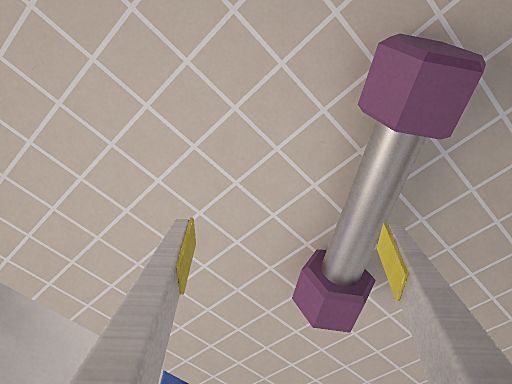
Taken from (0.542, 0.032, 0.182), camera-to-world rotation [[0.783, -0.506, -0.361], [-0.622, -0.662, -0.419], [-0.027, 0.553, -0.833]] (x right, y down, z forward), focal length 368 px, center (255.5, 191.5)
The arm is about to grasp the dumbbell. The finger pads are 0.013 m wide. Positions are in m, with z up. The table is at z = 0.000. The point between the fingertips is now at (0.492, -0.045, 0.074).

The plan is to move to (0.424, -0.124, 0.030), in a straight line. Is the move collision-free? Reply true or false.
false
